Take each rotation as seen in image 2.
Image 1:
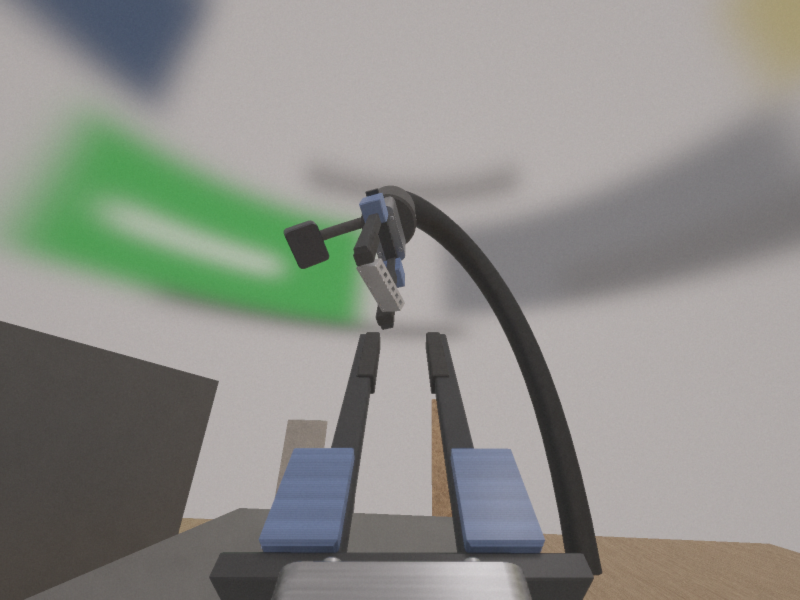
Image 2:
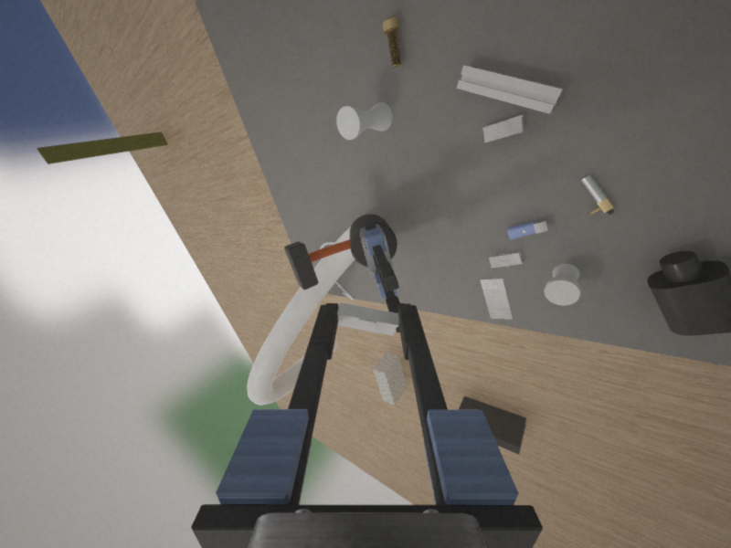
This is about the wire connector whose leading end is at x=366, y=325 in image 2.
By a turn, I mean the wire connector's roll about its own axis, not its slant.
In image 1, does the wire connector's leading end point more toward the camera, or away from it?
toward

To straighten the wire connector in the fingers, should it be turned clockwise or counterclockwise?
counterclockwise
